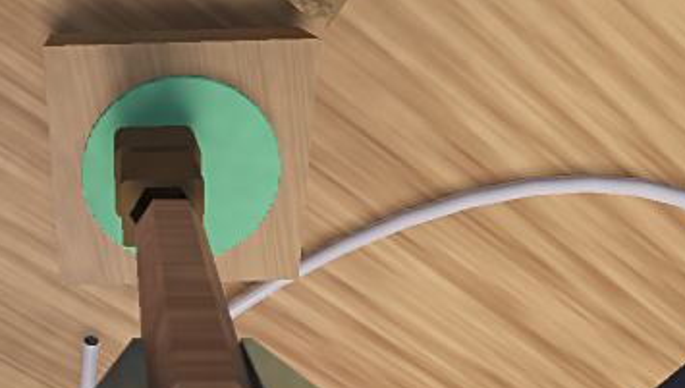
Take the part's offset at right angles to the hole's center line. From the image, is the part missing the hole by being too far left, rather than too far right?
No
